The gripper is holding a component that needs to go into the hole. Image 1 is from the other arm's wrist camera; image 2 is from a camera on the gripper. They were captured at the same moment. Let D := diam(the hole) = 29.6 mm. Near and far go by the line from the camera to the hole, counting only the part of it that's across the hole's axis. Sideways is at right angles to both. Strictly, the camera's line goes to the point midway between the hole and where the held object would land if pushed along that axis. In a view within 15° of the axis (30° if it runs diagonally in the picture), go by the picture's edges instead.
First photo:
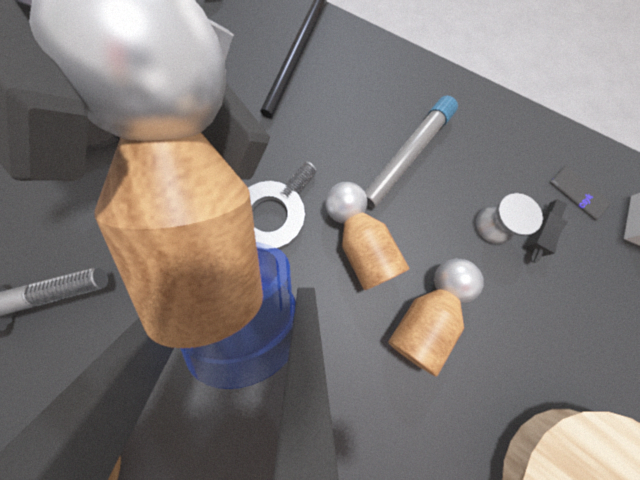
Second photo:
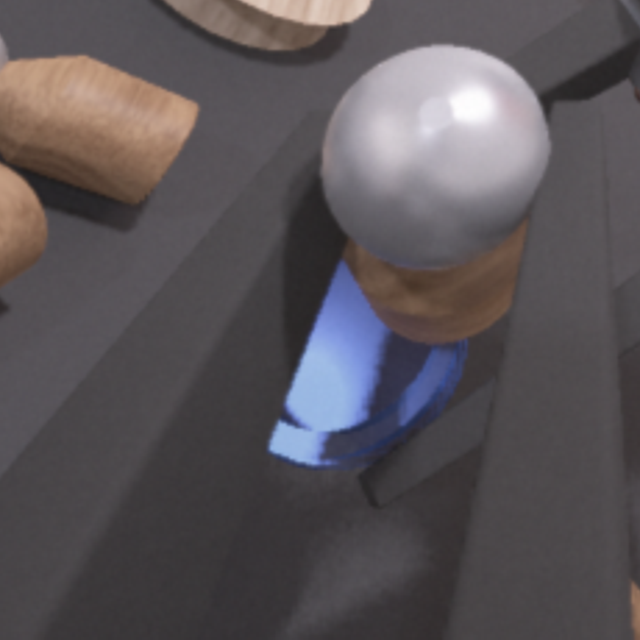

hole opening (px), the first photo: (230, 270)
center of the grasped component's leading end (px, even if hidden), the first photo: (207, 303)
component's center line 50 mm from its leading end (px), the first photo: (143, 61)
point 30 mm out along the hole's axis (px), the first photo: (211, 175)
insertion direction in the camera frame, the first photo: [0.00, 0.86, 0.50]
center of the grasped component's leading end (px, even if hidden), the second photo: (447, 253)
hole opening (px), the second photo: (342, 322)
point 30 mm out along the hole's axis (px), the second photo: (314, 285)
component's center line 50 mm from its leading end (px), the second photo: (440, 153)
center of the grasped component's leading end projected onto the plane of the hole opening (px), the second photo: (447, 258)
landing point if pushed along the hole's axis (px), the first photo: (210, 313)
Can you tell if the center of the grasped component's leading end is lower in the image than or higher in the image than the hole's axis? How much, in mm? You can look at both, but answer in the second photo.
higher, 10 mm
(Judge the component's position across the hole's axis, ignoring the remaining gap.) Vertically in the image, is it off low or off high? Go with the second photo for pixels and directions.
High
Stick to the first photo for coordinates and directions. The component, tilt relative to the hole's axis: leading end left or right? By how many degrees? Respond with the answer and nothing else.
left, 1°
